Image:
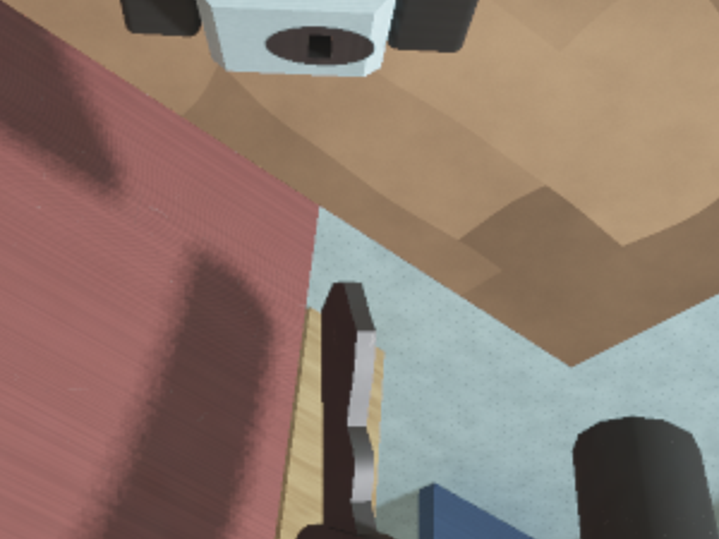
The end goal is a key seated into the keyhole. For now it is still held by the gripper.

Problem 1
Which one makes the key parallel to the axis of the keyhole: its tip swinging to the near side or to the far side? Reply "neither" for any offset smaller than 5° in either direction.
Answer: neither
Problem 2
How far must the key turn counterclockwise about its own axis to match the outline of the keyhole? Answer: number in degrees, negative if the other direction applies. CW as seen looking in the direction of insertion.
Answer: 30
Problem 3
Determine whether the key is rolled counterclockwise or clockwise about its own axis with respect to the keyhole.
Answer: Clockwise
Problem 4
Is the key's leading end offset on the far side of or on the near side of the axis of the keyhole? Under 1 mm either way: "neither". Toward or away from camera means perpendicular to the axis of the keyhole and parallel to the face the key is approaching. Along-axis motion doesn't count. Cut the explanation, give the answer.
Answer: neither
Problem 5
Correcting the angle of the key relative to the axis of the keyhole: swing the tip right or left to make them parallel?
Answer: Right
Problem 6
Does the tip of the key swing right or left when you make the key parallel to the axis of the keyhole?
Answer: Right
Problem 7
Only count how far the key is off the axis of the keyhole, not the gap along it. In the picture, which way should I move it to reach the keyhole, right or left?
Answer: left
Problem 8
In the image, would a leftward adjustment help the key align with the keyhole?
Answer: Yes
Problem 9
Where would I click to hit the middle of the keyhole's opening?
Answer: (319, 46)
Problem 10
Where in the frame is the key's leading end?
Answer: (347, 282)
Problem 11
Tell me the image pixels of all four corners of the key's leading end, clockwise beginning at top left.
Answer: (332, 282), (343, 281), (362, 282), (351, 283)
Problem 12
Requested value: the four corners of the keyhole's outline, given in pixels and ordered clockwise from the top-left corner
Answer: (308, 34), (332, 35), (331, 58), (307, 57)
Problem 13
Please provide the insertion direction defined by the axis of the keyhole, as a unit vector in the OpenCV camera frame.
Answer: [0.06, -0.95, 0.31]
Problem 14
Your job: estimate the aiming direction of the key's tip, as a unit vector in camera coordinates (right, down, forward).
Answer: [0.01, -0.96, 0.27]
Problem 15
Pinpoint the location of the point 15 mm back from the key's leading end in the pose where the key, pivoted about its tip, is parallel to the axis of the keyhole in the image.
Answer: (342, 420)
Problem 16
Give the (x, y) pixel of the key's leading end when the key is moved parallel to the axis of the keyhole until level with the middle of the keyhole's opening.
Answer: (355, 47)
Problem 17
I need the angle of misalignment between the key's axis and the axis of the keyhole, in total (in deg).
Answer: 4
